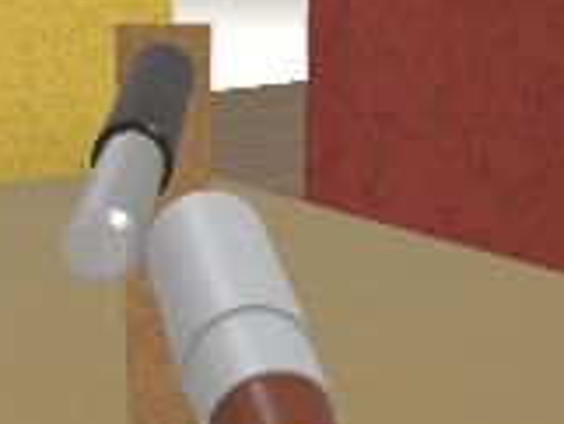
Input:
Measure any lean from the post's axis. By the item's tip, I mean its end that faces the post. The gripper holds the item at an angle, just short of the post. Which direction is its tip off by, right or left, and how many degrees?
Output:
Left, 10.6 degrees
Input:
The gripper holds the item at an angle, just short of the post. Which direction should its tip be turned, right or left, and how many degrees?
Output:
Right, 10.6 degrees
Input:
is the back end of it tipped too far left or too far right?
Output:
right
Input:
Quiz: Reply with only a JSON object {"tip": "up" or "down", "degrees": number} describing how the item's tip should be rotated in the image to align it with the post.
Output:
{"tip": "down", "degrees": 12.6}
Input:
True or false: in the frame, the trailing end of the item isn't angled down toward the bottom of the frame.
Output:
False
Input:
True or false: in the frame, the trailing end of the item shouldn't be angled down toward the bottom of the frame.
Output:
True
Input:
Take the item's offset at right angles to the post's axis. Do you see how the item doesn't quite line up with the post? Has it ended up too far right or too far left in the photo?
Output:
It's ended up too far right.
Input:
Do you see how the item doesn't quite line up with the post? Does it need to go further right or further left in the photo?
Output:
It needs to go further left.
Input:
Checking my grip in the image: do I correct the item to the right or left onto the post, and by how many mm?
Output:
Left, 10.9 mm
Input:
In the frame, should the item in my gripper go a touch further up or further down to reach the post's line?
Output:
down
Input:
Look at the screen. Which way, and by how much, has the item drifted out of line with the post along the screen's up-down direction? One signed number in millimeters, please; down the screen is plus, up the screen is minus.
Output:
-0.7 mm
